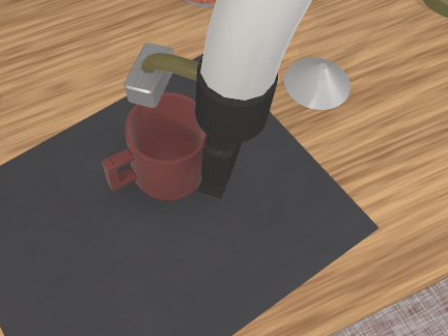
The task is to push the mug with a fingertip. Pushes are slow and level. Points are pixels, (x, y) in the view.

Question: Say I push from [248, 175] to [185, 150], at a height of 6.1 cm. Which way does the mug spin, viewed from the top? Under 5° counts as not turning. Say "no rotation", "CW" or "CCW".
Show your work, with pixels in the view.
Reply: In the view, it goes mostly left.
The center of mass is at [162, 153]. Projected to the push's height, it's at [161, 139].
The push's line passes through the center of mass.
Pushing left, through the center of mass, slides it with almost no turn.
Answer: no rotation
